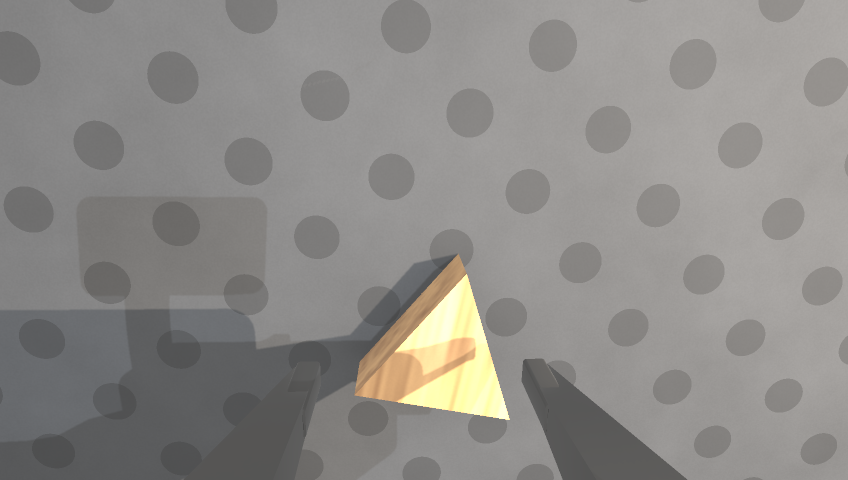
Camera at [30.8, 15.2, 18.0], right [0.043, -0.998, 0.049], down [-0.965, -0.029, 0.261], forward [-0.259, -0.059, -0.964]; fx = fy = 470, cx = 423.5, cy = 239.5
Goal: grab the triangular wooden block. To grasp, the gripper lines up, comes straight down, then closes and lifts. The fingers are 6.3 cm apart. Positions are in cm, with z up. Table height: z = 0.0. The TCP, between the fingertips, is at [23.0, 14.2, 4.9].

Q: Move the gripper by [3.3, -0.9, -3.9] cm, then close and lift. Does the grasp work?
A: No.
